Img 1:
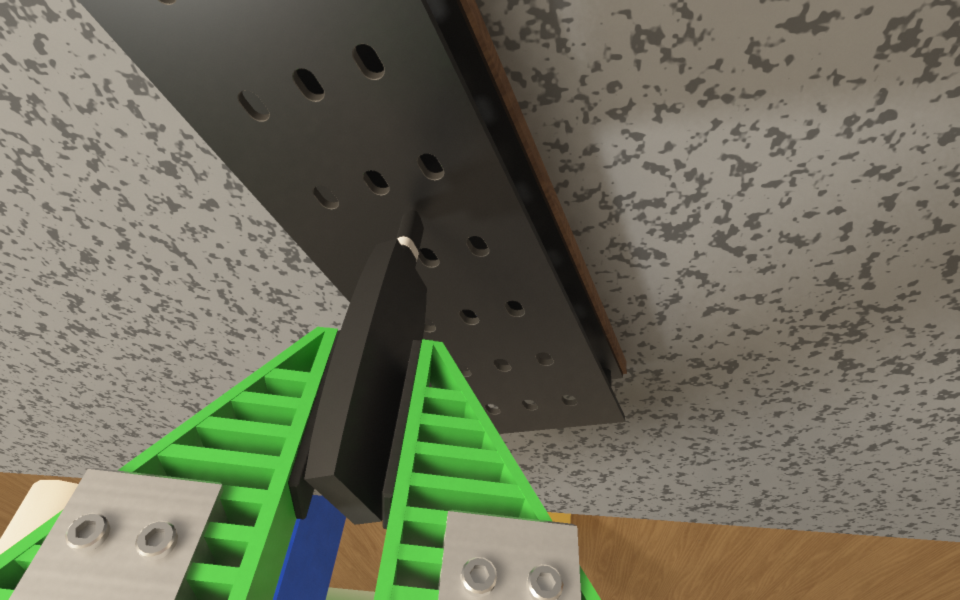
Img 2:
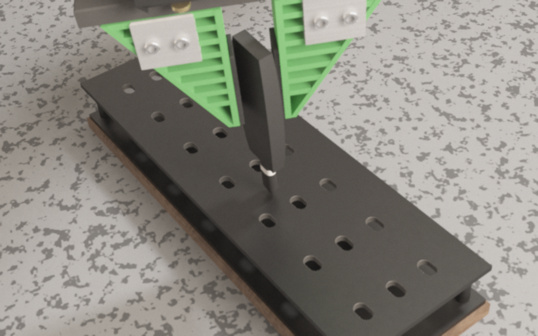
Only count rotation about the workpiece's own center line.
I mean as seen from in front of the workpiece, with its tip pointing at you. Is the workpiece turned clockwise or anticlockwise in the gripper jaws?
Clockwise
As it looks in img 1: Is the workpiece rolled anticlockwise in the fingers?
Yes
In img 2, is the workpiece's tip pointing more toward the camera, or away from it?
Away
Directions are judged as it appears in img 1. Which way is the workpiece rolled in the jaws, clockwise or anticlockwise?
Anticlockwise
